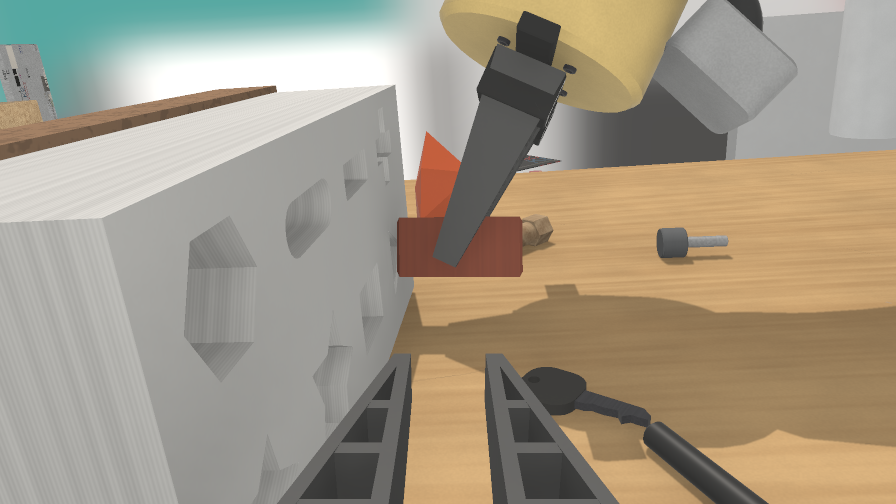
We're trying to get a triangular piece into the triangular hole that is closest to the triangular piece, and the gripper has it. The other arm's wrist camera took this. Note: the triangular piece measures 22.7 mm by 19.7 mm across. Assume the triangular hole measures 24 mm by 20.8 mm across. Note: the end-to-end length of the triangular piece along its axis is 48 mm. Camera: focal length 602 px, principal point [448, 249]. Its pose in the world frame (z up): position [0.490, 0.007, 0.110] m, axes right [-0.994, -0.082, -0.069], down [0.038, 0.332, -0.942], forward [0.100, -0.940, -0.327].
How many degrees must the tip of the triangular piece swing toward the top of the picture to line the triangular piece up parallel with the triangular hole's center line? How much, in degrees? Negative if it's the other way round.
-2

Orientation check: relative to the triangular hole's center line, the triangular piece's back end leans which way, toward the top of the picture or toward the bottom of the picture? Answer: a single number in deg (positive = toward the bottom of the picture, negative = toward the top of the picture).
2

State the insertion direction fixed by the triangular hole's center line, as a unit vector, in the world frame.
[1.00, 0.00, 0.00]

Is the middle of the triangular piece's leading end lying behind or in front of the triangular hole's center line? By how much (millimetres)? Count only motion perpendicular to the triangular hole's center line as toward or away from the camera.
behind, 1 mm

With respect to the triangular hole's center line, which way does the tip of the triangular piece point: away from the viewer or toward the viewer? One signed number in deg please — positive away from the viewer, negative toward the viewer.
1

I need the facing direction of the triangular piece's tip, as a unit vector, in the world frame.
[1.00, -0.03, 0.03]

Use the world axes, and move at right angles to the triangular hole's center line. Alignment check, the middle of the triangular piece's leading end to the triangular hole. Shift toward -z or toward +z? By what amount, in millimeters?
-z, 4 mm

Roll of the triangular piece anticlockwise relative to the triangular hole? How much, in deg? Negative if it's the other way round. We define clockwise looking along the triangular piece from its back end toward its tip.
-19

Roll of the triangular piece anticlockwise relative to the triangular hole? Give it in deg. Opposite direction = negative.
-19

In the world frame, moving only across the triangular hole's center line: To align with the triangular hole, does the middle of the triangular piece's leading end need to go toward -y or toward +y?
+y

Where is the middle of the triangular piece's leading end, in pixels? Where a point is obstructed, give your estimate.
[399, 247]

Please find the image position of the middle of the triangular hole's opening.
[395, 257]

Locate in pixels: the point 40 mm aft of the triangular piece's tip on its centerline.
[501, 246]

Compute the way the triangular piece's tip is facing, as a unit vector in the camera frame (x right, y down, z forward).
[-0.99, 0.00, 0.12]

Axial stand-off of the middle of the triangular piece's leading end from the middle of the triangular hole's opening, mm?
2 mm

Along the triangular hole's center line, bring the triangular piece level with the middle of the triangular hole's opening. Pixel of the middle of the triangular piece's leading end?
[395, 247]
